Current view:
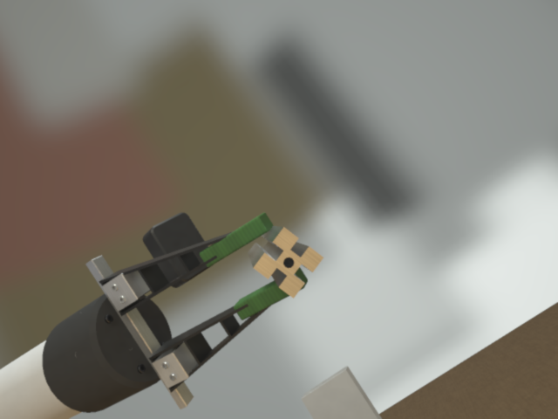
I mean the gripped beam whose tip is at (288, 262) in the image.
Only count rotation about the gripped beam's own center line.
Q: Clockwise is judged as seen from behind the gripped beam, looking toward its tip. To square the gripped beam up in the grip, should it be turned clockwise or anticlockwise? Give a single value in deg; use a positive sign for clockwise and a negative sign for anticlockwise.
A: -20
